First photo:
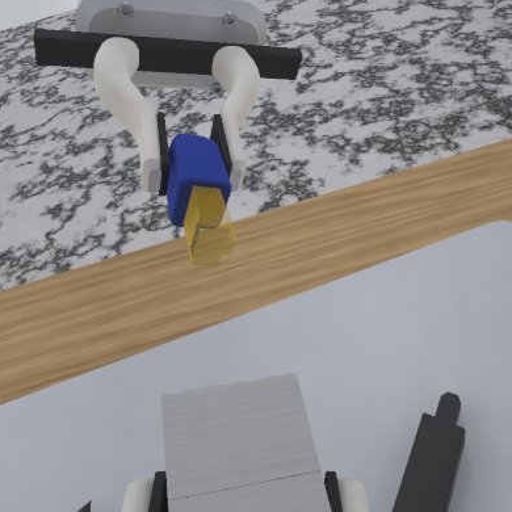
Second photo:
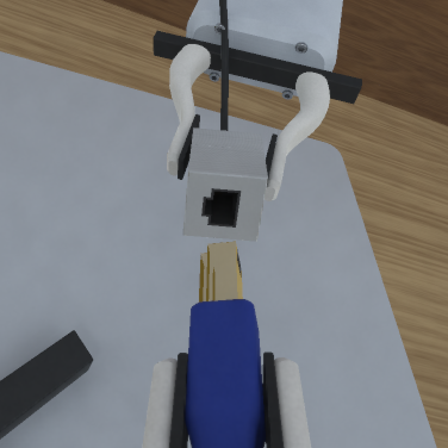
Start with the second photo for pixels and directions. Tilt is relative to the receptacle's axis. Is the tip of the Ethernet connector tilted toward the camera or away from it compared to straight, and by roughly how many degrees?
Toward the camera, 11.6°
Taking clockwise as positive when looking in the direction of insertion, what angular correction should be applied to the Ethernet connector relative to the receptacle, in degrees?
14.1°
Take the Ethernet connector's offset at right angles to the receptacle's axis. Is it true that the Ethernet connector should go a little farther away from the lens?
Yes
